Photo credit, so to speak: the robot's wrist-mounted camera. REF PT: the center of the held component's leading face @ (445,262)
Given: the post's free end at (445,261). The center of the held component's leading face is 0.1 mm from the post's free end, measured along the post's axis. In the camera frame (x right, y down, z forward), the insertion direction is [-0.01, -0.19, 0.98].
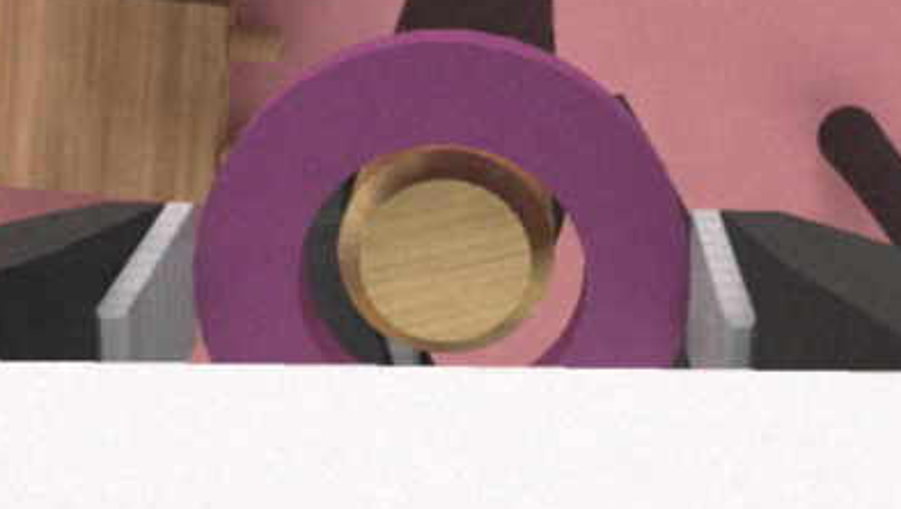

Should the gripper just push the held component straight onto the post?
Yes. It's lined up and straight, so push it straight on.
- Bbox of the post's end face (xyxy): [360, 180, 530, 340]
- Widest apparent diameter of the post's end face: 171 px
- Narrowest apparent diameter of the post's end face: 160 px
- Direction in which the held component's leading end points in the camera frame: [-0.01, -0.19, 0.98]
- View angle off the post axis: 22°
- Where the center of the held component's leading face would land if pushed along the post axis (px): (445,261)
